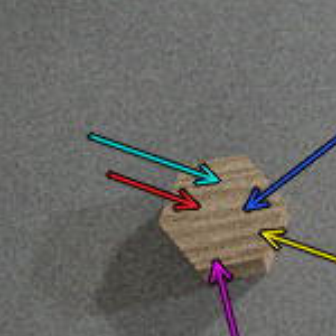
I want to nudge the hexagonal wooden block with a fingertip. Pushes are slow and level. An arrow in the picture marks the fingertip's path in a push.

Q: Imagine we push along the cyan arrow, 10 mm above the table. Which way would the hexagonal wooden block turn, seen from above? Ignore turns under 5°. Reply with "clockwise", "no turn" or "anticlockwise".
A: clockwise
